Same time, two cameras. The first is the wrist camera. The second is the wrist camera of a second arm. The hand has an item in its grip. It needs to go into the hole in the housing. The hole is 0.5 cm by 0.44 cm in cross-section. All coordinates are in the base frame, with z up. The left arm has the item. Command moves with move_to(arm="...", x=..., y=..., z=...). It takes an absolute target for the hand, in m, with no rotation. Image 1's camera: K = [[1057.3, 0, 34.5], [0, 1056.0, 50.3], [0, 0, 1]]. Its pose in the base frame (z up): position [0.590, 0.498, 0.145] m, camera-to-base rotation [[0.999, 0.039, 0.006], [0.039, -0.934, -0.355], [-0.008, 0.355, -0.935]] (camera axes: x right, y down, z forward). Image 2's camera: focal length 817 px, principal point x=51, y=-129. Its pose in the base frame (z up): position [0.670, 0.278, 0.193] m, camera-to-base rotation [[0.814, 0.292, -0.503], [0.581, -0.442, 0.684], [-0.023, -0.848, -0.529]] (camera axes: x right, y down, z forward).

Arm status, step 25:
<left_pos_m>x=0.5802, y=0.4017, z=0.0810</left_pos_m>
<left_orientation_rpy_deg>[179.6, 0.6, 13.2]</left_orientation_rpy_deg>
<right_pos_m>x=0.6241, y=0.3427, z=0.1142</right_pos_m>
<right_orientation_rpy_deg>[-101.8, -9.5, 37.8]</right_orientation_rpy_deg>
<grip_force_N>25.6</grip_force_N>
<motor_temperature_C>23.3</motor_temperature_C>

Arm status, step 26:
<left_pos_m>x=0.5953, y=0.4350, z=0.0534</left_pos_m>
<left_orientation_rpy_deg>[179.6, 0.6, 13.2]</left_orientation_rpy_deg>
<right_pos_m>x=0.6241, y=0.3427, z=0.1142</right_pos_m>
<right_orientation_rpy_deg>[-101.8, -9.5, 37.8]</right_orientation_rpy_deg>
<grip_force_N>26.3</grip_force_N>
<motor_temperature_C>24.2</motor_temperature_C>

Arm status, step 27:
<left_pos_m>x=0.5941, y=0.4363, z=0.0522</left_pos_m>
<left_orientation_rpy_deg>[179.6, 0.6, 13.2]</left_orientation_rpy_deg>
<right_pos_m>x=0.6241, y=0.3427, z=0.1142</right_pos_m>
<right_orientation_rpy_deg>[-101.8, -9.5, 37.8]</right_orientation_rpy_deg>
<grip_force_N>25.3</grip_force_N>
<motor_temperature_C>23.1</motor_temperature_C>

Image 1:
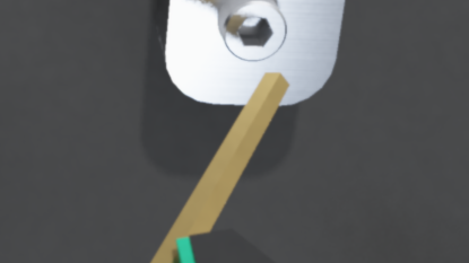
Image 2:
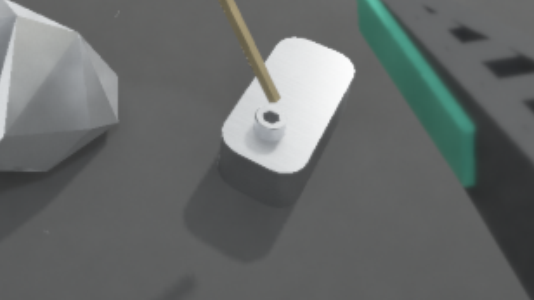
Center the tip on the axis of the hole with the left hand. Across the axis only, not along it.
move_to(arm="left", x=0.5931, y=0.4396, z=0.0522)
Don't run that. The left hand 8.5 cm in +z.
move_to(arm="left", x=0.5941, y=0.4363, z=0.1372)
